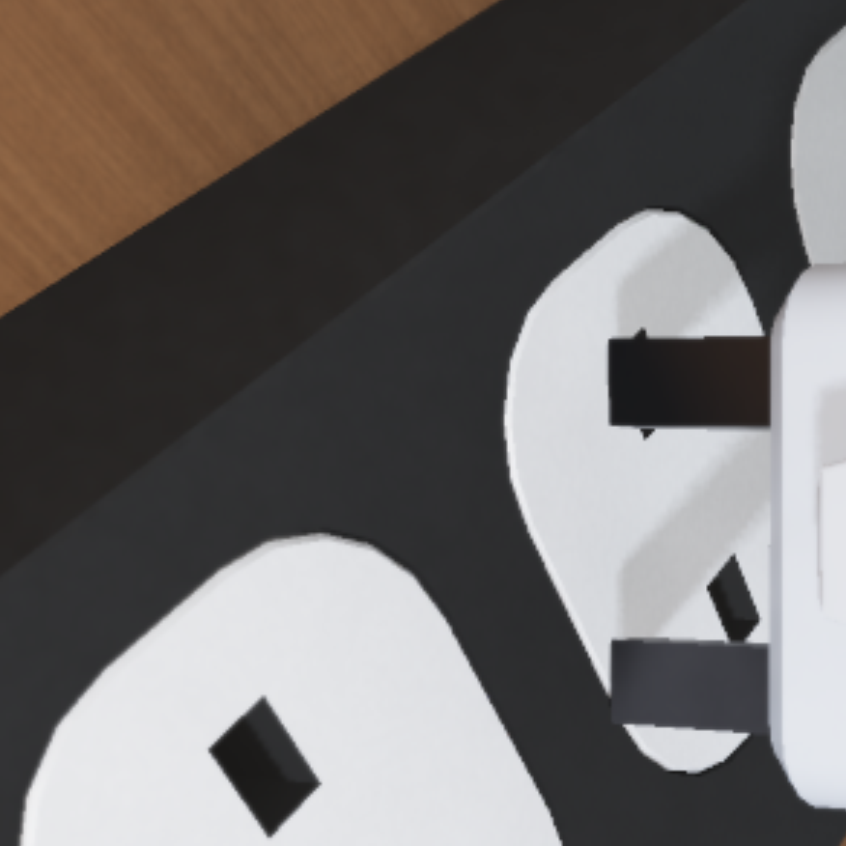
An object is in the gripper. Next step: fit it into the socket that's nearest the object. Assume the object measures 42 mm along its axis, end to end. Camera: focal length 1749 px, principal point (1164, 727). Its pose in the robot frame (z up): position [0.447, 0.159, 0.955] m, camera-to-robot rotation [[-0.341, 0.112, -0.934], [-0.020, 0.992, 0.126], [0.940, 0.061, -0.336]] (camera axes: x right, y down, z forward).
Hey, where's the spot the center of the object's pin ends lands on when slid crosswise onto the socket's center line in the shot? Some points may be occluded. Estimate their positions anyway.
(739, 500)
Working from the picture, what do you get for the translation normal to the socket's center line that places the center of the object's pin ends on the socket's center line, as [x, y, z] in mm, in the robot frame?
[-15.6, -2.6, 0.0]
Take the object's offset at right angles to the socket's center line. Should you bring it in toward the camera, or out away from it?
Out away from it
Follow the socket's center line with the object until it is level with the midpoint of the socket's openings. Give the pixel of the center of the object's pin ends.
(569, 531)
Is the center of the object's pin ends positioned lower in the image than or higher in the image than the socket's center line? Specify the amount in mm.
Lower, 2.8 mm
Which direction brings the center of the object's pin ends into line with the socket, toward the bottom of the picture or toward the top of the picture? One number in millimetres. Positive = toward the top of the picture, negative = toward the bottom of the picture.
2.8
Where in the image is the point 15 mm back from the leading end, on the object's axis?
(795, 538)
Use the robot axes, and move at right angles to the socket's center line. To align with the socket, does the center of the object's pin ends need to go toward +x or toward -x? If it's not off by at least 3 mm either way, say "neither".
-x
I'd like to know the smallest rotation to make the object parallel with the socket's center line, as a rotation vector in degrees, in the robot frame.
[0, 0, 0]
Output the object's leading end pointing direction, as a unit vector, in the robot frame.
[0.00, 0.00, -1.00]
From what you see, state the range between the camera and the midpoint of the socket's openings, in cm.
15.4 cm
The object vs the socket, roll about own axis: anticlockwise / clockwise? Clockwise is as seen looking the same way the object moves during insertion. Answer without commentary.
Clockwise
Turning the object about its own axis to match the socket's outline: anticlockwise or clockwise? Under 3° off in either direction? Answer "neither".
Anticlockwise
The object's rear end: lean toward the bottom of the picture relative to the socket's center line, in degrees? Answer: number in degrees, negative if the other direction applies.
0
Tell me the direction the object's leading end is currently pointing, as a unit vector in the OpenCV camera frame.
[-0.94, -0.06, 0.34]
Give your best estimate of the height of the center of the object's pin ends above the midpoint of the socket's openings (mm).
4.7 mm
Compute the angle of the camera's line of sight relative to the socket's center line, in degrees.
55°
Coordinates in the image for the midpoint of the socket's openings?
(691, 499)
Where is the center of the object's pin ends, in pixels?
(621, 533)
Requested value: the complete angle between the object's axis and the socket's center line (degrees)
0°
